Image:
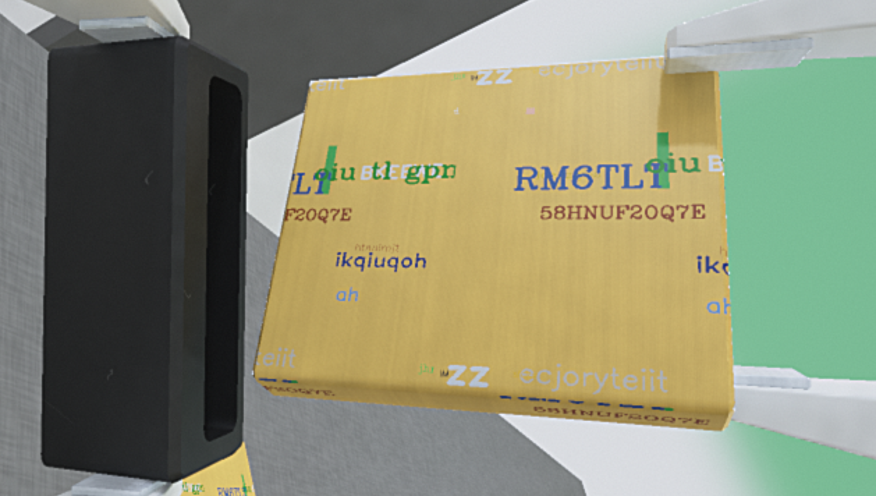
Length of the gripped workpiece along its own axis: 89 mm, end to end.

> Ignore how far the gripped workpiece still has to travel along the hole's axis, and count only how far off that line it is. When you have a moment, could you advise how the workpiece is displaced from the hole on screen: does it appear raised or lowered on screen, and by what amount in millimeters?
Raised, 6.5 mm
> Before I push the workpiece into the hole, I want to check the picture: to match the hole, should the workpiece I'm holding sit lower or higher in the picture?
lower
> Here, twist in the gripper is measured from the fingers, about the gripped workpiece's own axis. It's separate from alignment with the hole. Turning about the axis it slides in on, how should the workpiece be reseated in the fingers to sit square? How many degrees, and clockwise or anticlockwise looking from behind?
25.3 degrees anticlockwise
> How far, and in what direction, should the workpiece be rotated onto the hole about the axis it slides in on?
25.3 degrees counterclockwise
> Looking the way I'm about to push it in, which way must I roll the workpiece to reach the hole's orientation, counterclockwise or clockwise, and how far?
Counterclockwise, 25.3°.
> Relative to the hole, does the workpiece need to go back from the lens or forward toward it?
Forward toward the lens, 14.4 mm.
